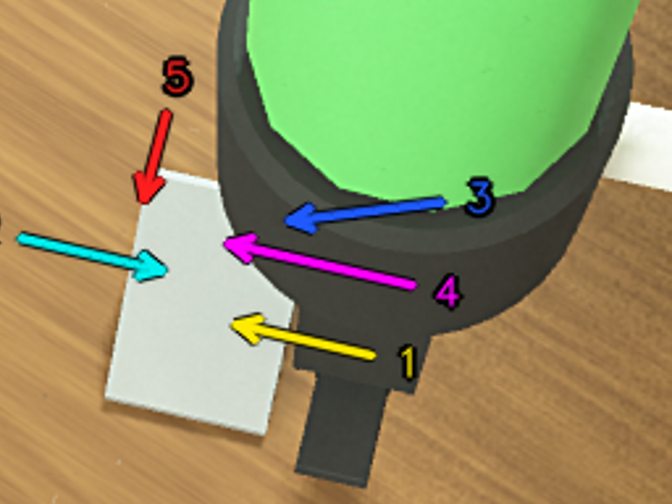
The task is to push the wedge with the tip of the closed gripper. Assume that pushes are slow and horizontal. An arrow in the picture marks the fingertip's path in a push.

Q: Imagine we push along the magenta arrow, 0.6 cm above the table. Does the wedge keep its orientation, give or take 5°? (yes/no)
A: no
